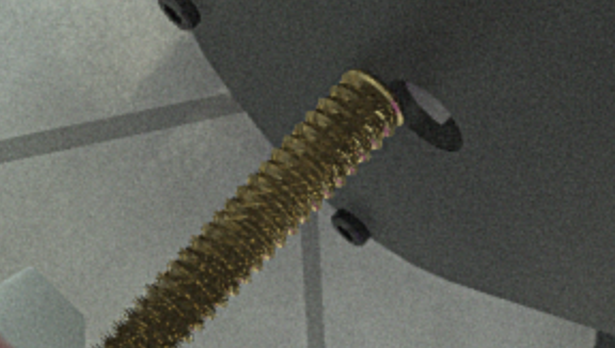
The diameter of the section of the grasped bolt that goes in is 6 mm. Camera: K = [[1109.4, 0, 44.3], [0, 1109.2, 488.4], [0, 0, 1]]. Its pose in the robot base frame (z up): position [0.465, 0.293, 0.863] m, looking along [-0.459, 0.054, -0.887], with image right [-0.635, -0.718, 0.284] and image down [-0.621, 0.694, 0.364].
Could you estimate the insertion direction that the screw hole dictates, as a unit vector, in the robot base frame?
[0.05, -1.00, 0.00]

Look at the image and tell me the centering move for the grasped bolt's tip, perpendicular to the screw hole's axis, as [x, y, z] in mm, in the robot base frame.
[-2.1, -0.1, 4.0]

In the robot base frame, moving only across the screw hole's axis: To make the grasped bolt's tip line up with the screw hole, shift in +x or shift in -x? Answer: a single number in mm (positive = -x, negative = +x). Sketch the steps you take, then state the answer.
Move right ≈ 3.7 mm, along [-0.89, -0.04, 0.45]
Move away from the camera ≈ -2.7 mm, along [-0.45, -0.02, -0.89]
x: 3.7 × -0.89 + -2.7 × -0.45 = -2.1 mm
=> 2.1

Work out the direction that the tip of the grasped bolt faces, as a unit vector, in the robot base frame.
[0.05, -1.00, 0.02]

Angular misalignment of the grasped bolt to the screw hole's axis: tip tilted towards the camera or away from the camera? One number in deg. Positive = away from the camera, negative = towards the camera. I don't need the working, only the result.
-1

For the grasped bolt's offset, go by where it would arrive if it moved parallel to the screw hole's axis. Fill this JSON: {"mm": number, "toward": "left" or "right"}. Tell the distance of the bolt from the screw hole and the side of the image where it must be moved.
{"mm": 3.7, "toward": "right"}

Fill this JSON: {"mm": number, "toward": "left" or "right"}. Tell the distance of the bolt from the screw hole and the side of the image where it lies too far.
{"mm": 3.7, "toward": "left"}

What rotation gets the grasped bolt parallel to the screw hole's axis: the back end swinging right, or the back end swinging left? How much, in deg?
0°

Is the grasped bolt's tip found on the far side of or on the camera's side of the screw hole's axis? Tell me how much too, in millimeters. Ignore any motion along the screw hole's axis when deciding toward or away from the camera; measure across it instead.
Far side, 2.7 mm

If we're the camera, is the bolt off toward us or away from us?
away from us
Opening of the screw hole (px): [424, 116]
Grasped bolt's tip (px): [377, 94]
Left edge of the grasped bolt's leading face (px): [350, 68]
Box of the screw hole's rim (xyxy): [387, 80, 462, 151]
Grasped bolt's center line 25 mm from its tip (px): [148, 335]
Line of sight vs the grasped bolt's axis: 70°

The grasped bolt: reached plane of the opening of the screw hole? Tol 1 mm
Yes
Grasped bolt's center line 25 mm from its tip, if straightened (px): [149, 336]
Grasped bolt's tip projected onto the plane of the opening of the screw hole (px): [379, 92]
